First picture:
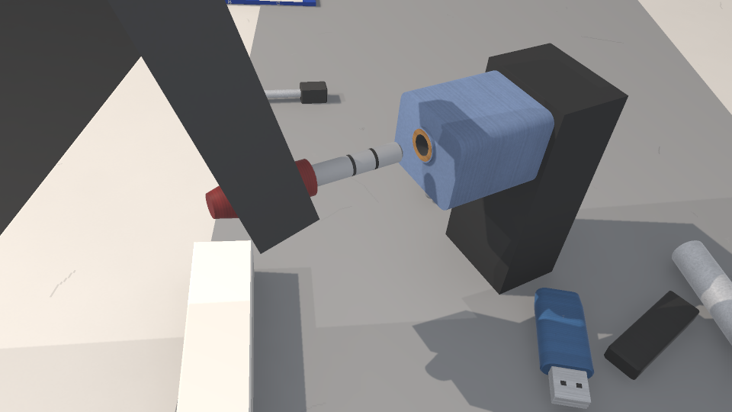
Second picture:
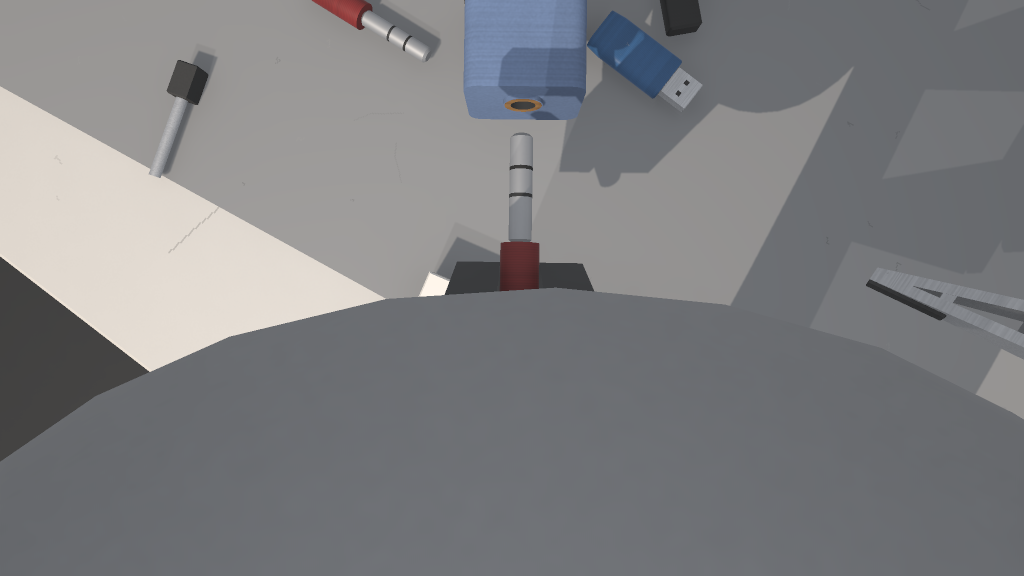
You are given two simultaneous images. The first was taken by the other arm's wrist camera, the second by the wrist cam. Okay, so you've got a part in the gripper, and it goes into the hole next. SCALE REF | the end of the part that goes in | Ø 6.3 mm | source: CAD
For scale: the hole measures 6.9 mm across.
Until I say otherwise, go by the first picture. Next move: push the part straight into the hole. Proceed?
Yes. It's lined up and straight, so push it straight in.
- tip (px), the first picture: [399, 151]
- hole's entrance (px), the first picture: [422, 145]
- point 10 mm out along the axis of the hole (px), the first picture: [394, 153]
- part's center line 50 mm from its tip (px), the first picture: [241, 196]
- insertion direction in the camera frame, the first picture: [0.86, -0.28, 0.42]
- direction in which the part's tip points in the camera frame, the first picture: [0.87, -0.28, 0.41]
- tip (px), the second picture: [521, 134]
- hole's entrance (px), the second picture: [523, 105]
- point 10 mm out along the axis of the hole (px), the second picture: [522, 141]
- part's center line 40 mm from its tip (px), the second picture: [519, 279]
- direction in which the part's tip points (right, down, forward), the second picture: [0.02, -1.00, 0.02]
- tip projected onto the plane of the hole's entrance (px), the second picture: [522, 105]
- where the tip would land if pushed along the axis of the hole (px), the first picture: [421, 144]
